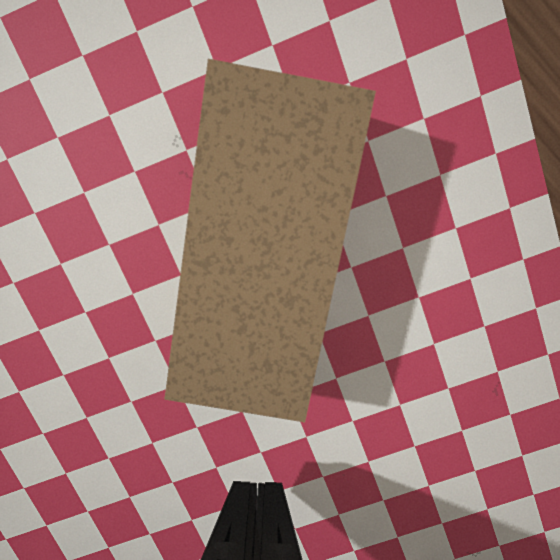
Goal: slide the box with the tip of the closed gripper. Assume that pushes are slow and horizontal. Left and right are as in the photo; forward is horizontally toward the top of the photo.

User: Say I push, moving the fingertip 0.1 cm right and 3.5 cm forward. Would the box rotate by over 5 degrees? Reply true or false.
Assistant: false

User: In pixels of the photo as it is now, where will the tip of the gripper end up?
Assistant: (260, 370)

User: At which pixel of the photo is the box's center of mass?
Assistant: (263, 251)

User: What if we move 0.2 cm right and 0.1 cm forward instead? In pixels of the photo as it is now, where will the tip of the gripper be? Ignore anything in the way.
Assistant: (265, 491)

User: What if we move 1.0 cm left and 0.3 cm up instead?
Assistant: (218, 506)
